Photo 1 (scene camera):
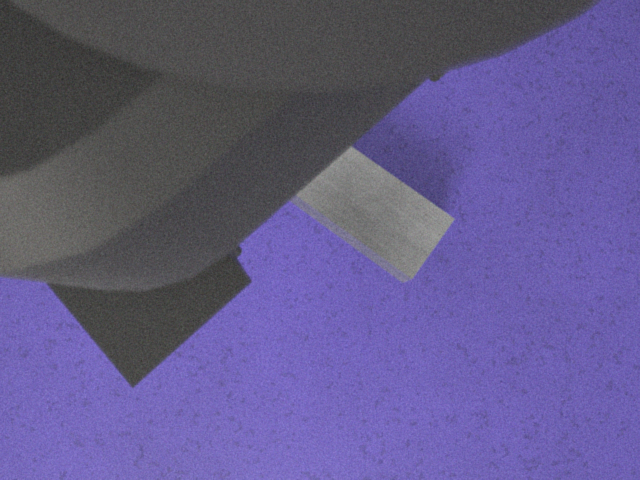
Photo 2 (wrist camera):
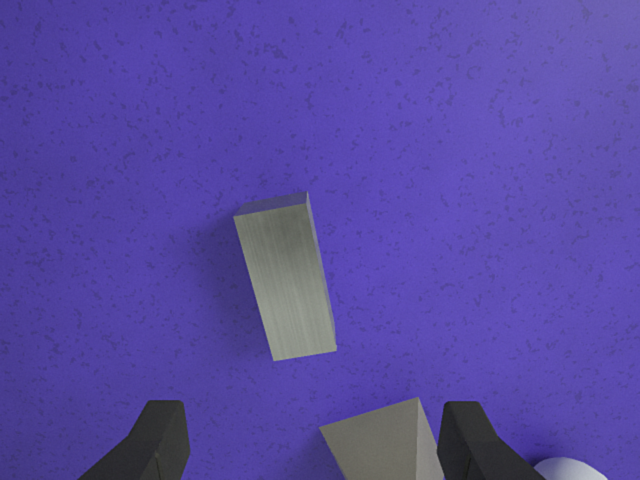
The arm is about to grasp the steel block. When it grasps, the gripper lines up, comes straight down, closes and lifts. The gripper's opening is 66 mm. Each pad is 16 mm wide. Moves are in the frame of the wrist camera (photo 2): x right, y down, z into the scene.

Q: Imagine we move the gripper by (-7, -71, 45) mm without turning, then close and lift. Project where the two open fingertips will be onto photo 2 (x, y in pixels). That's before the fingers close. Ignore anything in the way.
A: (211, 183) and (382, 184)

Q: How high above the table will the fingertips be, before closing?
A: 11 mm

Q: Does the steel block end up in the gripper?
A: No.
